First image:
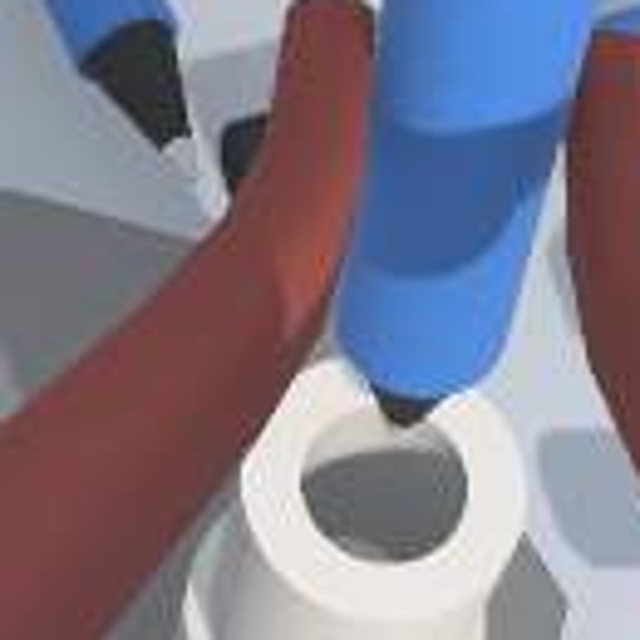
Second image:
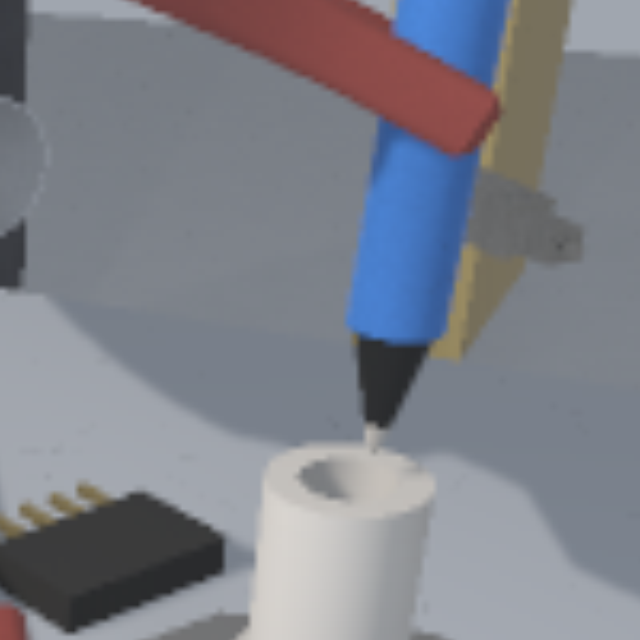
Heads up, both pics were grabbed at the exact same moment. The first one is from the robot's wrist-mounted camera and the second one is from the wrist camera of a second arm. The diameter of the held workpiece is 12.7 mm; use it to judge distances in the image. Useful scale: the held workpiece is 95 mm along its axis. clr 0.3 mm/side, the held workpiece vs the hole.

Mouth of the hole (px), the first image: x=384, y=483
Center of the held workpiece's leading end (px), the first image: x=398, y=431
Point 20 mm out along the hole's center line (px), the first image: x=424, y=378
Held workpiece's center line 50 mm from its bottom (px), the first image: x=474, y=70
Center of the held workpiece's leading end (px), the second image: x=372, y=453
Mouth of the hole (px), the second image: x=348, y=479
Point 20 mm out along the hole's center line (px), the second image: x=366, y=343
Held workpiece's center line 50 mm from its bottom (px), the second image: x=440, y=73
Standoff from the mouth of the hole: 4 mm
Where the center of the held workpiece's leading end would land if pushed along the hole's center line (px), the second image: x=369, y=480
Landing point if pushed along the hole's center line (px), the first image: x=390, y=452
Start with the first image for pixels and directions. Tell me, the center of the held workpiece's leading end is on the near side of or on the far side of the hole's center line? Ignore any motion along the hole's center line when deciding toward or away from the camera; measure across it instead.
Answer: Far side
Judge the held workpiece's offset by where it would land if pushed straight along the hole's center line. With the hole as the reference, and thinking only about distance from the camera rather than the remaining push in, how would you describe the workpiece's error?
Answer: Further from the camera than the target
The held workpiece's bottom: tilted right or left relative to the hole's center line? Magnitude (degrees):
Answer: Right, 4 deg
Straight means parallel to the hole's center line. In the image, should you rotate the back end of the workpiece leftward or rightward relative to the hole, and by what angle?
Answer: Rightward, 4°
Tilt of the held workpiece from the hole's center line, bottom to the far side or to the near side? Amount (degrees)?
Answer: Near side, 2 deg
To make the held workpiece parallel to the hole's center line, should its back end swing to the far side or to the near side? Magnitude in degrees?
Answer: Near side, 2 deg
